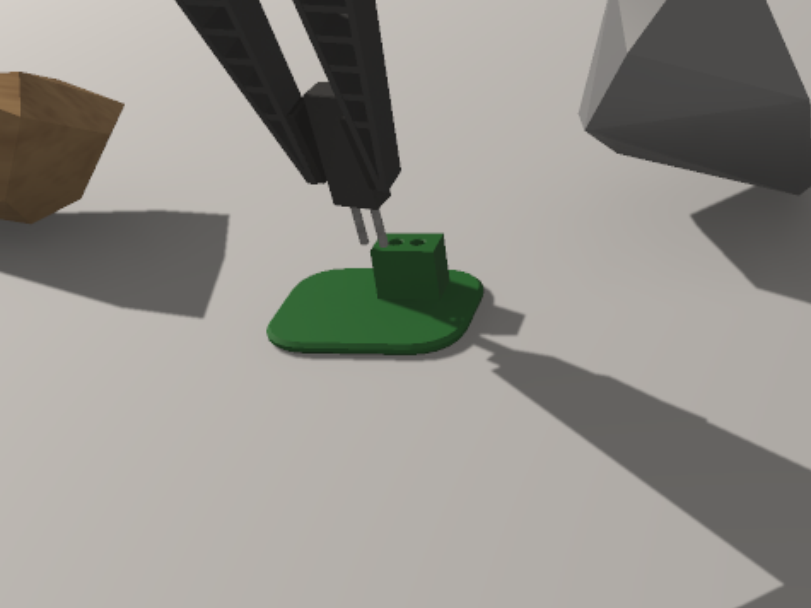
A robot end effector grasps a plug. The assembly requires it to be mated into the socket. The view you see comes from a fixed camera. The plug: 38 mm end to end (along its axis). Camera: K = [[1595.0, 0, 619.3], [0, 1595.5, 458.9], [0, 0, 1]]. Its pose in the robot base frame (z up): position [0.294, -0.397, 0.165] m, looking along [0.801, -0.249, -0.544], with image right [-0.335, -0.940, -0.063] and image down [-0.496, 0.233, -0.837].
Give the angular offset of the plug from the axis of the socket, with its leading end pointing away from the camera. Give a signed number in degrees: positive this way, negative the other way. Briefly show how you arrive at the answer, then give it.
If it were straight, the plug would be seen about 66° from end-on
It's seen about 61° from end-on
Its rear end leans 66 - 61 = 5° toward the camera, so its leading end points away from the camera
=> +5

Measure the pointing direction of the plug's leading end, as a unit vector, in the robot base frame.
[0.07, -0.10, -0.99]

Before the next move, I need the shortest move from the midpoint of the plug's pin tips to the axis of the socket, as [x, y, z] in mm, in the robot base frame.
[0.4, -7.4, 0.0]

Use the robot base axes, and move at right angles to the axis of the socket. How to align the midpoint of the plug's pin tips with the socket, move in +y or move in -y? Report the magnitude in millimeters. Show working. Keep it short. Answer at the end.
Move right ≈ 7.2 mm, along [-0.16, -0.99, 0.00]
Move away from the camera ≈ 1.6 mm, along [0.99, -0.16, 0.00]
y: 7.2 × -0.99 + 1.6 × -0.16 = -7.4 mm
=> 7.4 mm -y

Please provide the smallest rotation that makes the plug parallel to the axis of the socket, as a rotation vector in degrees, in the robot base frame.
[6, 4, 0]

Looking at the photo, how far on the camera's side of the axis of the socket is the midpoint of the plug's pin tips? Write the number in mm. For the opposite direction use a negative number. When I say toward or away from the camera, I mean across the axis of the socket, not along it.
+1.6

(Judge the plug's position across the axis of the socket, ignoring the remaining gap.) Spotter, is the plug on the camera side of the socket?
Yes

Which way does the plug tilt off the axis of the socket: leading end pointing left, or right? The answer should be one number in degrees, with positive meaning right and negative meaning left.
+5

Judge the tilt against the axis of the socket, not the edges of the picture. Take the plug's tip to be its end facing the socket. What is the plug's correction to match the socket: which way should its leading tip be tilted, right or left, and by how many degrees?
Left, 5 degrees

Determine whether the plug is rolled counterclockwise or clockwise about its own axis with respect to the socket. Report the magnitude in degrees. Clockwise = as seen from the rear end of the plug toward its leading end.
15° clockwise

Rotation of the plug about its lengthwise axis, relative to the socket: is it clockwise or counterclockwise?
Clockwise

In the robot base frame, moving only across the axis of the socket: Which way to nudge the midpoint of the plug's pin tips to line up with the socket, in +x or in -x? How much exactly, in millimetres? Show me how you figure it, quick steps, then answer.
Move right ≈ 7.2 mm, along [-0.16, -0.99, 0.00]
Move away from the camera ≈ 1.6 mm, along [0.99, -0.16, 0.00]
x: 7.2 × -0.16 + 1.6 × 0.99 = 0.4 mm
=> 0.4 mm +x

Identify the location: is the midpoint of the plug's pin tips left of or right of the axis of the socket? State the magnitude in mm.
7.2 mm left
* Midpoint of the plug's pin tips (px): [374, 244]
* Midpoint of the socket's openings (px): [407, 242]
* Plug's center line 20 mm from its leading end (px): [352, 164]
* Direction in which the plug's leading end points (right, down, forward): [0.13, 0.77, 0.62]
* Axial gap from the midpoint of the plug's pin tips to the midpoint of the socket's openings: 1.3 mm
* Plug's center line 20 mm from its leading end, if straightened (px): [360, 159]
